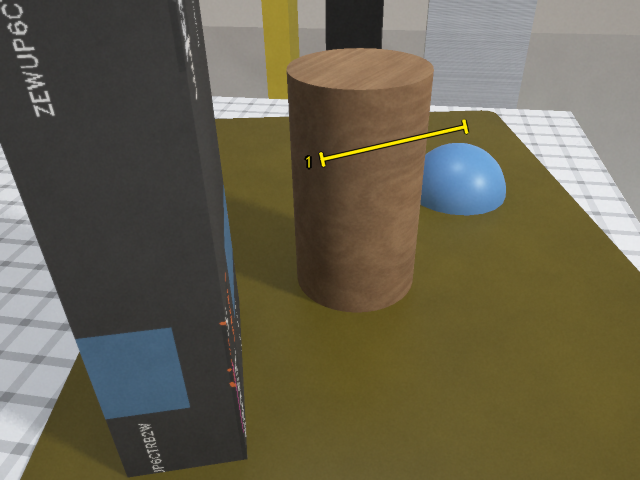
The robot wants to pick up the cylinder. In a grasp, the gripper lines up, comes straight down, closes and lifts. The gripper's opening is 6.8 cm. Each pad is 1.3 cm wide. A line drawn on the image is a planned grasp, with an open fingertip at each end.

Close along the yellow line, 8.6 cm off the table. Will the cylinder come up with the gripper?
No.
